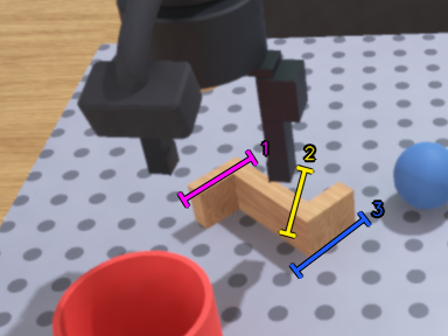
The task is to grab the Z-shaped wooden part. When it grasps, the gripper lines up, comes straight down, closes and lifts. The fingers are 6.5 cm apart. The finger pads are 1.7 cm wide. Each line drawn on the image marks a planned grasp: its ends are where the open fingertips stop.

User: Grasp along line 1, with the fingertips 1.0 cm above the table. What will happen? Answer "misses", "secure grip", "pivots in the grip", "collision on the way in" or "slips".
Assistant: misses
